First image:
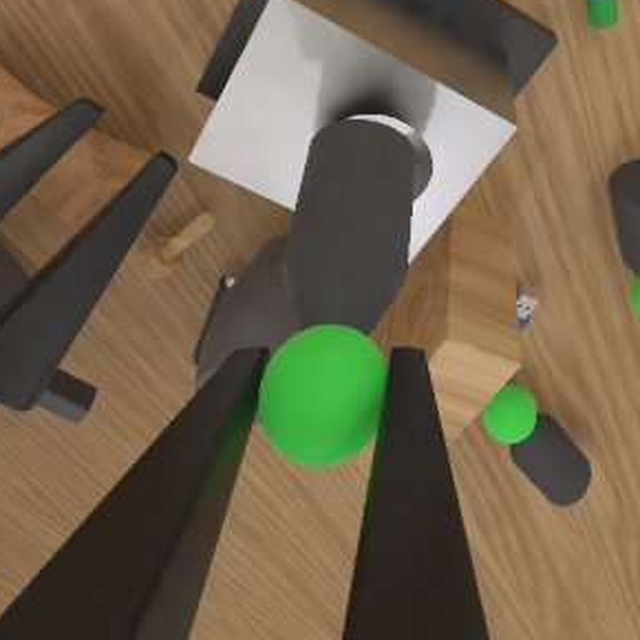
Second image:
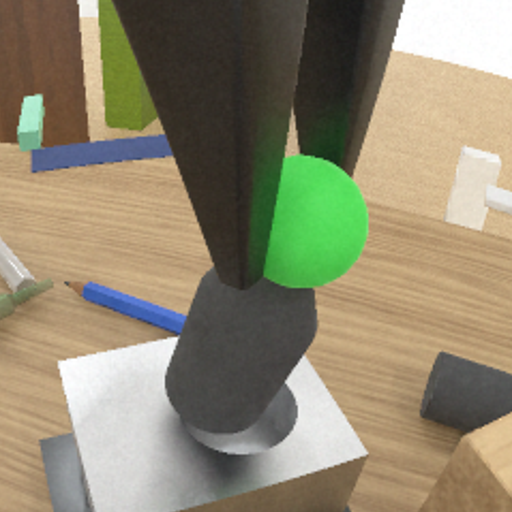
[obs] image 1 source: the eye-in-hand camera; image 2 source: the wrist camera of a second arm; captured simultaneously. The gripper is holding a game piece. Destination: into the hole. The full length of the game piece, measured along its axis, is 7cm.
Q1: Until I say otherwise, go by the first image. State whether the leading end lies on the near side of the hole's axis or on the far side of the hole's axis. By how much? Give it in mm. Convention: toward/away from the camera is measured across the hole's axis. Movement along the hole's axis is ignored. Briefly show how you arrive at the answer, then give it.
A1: The first image: leading end at [363, 153], hole at [374, 165]
The second image: leading end at [215, 388], hole at [238, 405]
Let g be the gap along the axis, d the offset away from the first image's camera, and s the offset to the right in the first image
s ≈ -3.3 mm
In the first image it looks -2.3 mm out along the axis: 0.58 g + 0.81 d + 0.01 s = -2.3
In the second image it looks 3.7 mm out along the axis: 0.66 g - 0.54 d + 0.53 s = 3.7
Solving: g = 3.8 mm, d = -5.5 mm
=> Near side, 5.5 mm

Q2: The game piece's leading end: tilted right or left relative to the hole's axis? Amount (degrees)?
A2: Left, 4°

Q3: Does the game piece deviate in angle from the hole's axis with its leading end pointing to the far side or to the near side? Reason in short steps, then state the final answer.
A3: If it were straight, the game piece would be seen about 35° from end-on
It's seen about 51° from end-on
Its rear end leans 51 - 35 = 16° to the far side, so its leading end points to the near side
=> Near side

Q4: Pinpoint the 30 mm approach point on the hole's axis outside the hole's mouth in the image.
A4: [357, 242]

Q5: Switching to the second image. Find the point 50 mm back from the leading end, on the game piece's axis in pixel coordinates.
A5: [286, 252]

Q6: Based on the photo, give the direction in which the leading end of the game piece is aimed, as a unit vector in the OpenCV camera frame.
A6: [-0.18, 0.56, 0.81]

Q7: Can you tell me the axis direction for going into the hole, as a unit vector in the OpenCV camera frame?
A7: [0.03, 0.72, 0.69]

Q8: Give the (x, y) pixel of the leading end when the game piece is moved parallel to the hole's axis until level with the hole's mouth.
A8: [215, 398]

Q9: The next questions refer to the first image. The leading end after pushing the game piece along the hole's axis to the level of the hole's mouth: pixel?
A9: [365, 145]

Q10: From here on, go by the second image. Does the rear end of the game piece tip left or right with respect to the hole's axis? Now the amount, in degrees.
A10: Right, 14°

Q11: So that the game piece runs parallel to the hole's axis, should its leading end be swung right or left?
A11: Right
